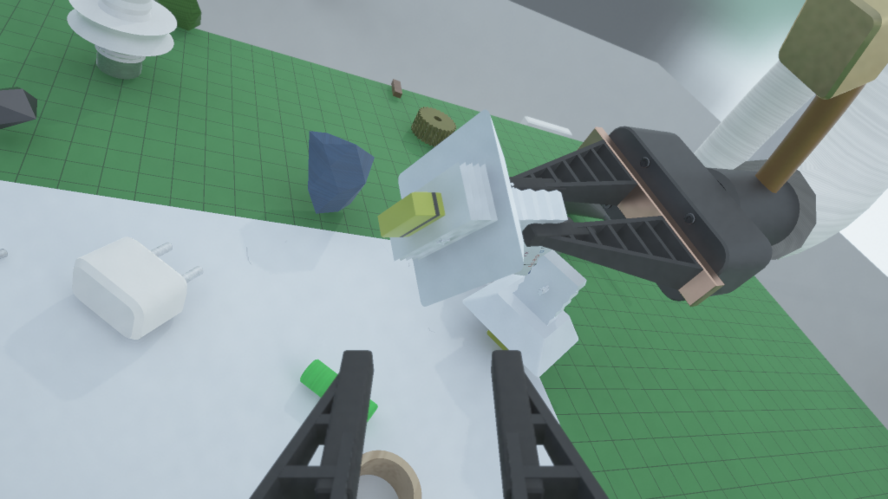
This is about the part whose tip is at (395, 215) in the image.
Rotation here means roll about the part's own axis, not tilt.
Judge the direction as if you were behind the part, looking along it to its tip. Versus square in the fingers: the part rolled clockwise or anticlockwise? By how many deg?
anticlockwise, 22°
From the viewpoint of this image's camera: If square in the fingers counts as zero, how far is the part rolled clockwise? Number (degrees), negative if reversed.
22
